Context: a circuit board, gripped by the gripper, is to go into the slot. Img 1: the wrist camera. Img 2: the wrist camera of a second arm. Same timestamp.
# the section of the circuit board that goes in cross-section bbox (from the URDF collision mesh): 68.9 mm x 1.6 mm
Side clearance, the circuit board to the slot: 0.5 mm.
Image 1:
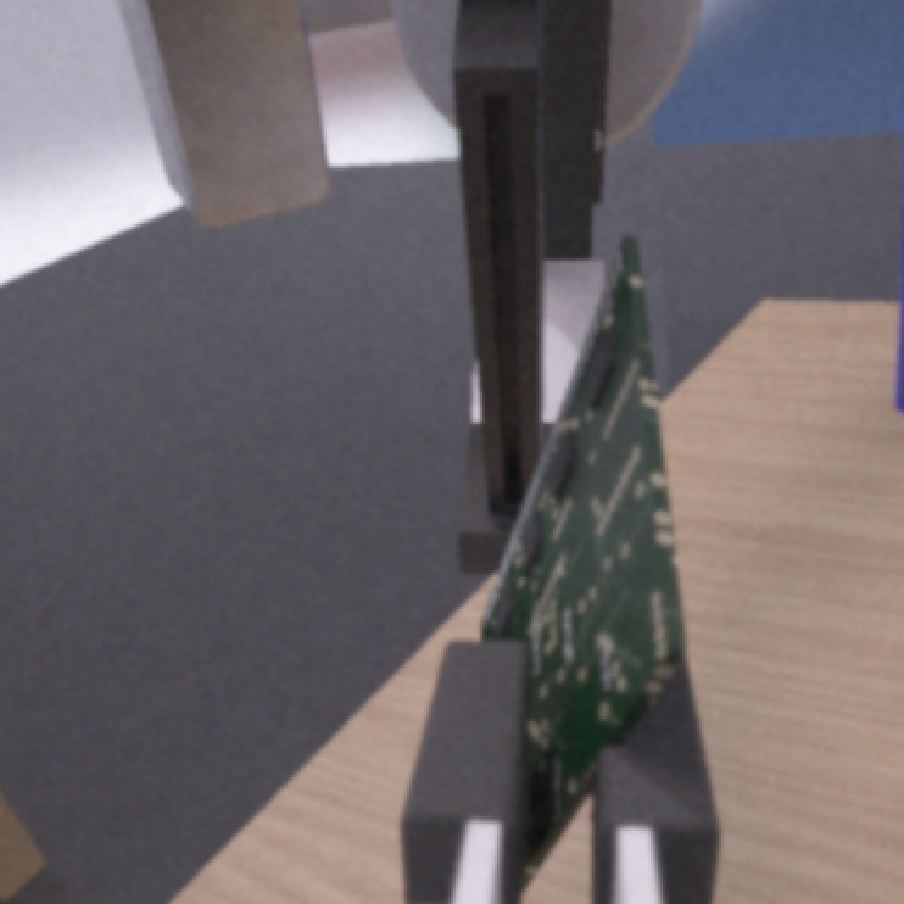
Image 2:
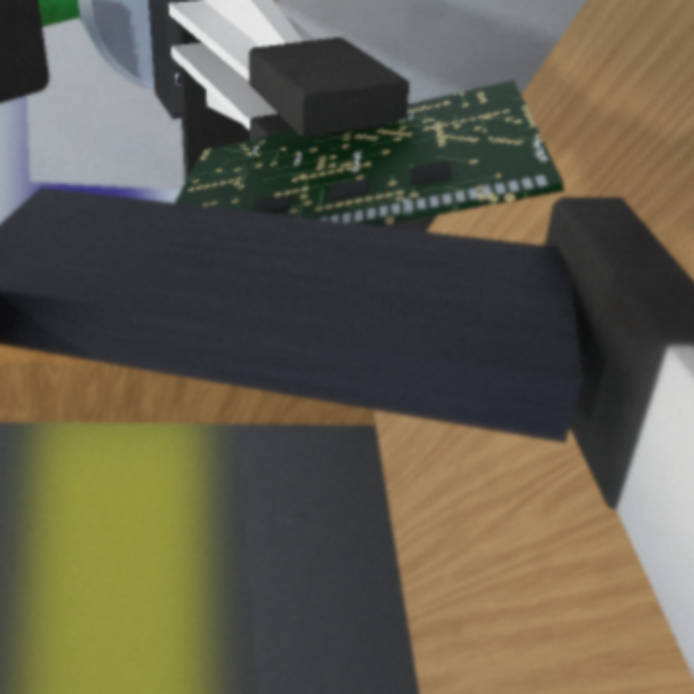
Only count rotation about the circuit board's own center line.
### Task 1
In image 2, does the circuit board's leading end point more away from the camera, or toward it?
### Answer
Toward

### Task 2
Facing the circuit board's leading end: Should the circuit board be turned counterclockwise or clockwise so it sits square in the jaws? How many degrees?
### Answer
Clockwise, 16 degrees
